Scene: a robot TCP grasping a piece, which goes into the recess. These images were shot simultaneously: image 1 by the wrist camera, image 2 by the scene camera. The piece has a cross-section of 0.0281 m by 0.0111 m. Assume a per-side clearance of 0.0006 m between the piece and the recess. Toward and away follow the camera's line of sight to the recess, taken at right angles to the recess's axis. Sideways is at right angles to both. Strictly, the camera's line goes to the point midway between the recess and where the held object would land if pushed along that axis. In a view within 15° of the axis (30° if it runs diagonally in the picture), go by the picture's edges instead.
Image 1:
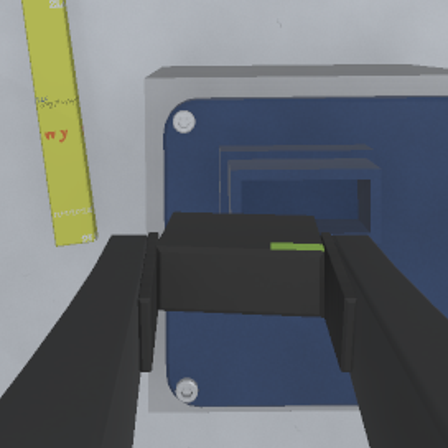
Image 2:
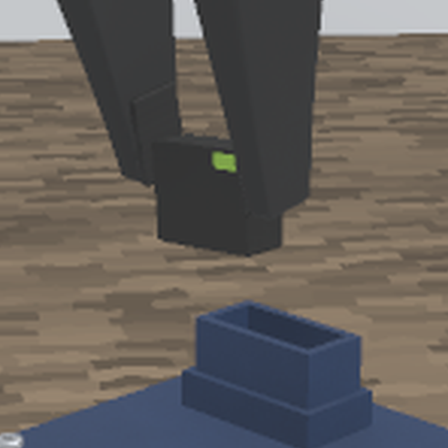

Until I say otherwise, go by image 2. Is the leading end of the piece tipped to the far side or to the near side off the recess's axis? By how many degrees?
4° to the near side
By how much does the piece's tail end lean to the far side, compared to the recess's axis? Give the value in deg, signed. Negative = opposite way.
4
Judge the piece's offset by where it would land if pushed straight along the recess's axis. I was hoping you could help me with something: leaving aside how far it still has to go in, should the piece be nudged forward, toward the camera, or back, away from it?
forward
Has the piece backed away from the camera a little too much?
Yes
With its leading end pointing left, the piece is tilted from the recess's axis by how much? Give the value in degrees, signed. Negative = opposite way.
-4
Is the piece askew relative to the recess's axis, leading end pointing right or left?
Right
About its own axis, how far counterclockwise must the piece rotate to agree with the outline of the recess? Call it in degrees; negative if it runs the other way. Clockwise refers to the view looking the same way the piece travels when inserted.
1
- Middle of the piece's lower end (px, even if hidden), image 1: [242, 239]
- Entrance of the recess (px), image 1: [306, 206]
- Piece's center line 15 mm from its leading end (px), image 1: [240, 266]
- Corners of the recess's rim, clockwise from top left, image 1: [241, 180], [370, 179], [370, 233], [241, 234]
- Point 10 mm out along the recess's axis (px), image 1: [314, 219]
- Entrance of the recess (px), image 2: [277, 326]
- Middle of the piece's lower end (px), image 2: [220, 245]
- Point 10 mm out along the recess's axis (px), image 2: [278, 282]
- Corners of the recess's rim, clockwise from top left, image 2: [210, 317], [248, 304], [346, 336], [308, 349]
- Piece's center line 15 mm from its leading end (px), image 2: [216, 177]
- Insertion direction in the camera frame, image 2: [-0.02, 0.92, 0.39]
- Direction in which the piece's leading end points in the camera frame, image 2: [0.05, 0.94, 0.33]
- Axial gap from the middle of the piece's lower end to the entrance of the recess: 16 mm
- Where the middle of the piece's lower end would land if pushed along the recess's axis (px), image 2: [219, 312]
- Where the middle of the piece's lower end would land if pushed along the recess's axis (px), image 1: [238, 217]
